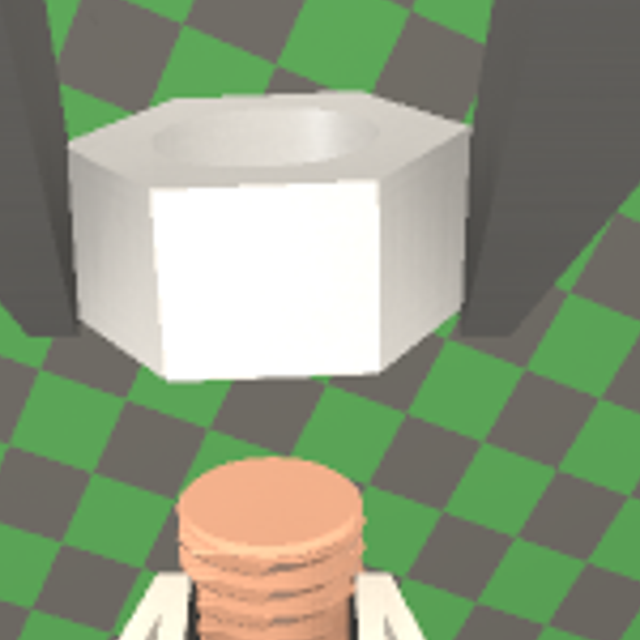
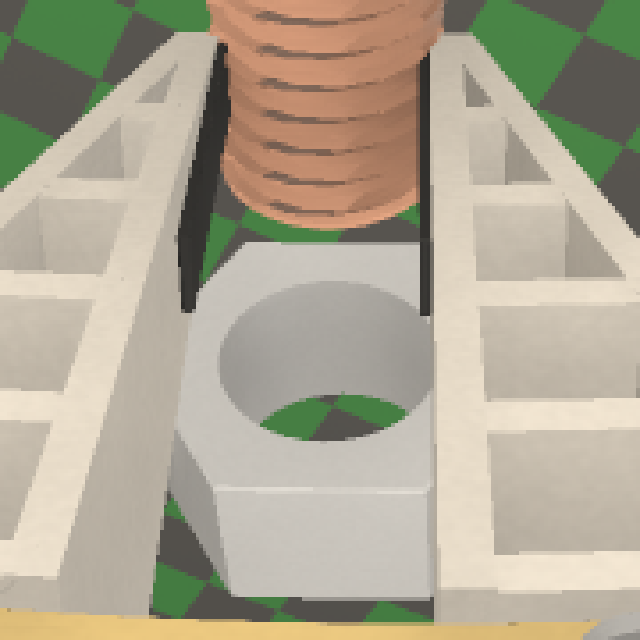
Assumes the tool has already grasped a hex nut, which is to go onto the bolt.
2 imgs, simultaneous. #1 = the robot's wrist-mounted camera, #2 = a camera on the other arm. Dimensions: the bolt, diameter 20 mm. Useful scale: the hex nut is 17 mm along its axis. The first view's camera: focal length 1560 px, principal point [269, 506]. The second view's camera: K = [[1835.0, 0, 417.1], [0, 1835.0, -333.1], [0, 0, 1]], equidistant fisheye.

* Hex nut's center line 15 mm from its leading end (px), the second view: [337, 457]

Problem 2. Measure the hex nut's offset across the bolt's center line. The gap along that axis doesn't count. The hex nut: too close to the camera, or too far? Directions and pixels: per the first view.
Too close
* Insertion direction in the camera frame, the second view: [0.00, -0.92, -0.39]
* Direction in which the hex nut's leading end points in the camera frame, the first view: [0.04, 0.89, 0.46]

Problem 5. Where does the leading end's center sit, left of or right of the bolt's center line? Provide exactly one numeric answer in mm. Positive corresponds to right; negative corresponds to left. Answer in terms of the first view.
+0.7
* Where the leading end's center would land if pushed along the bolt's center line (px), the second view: [321, 179]
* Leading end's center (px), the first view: [273, 313]
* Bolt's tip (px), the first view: [270, 499]
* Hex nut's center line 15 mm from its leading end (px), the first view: [266, 157]

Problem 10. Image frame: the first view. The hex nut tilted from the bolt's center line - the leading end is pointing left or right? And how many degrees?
Right, 1°
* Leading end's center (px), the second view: [328, 358]
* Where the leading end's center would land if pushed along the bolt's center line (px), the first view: [276, 511]
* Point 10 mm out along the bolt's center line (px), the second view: [334, 247]

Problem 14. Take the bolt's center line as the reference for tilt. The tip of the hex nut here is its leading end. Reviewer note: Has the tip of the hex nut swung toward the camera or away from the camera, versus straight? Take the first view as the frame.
The tip has swung 3° toward the camera.

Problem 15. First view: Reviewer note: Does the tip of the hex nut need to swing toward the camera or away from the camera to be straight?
The tip needs to swing 3° away from the camera.
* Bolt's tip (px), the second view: [331, 162]

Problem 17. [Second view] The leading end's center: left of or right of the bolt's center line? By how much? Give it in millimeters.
Left, 0.9 mm

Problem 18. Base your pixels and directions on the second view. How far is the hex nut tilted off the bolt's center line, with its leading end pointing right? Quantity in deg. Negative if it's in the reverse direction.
-2

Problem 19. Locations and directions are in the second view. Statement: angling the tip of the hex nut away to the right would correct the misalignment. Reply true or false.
true
